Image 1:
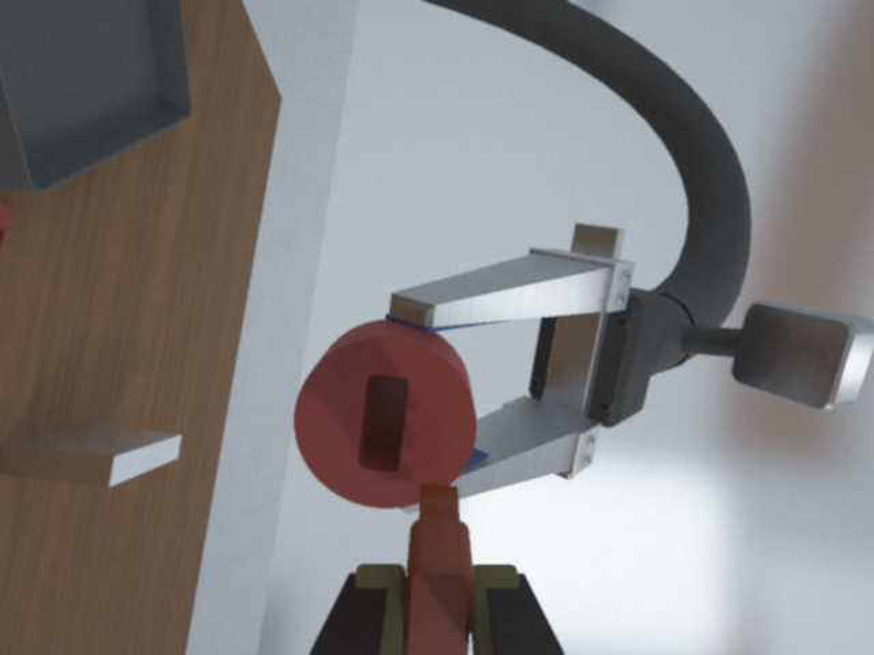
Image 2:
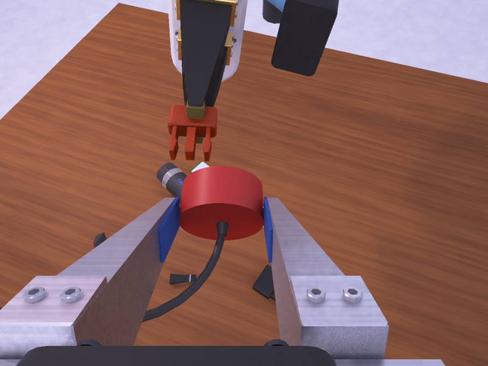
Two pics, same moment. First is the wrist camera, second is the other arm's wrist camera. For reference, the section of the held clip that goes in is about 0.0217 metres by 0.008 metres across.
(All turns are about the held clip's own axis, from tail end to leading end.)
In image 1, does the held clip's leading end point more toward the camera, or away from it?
away
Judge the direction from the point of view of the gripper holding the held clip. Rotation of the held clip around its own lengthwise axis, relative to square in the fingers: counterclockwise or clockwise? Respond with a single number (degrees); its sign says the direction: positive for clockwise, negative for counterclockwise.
3.5
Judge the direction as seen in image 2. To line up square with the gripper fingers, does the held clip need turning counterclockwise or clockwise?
clockwise
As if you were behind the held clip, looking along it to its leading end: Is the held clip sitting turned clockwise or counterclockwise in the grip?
clockwise
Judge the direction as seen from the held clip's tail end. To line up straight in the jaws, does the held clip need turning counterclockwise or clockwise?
counterclockwise
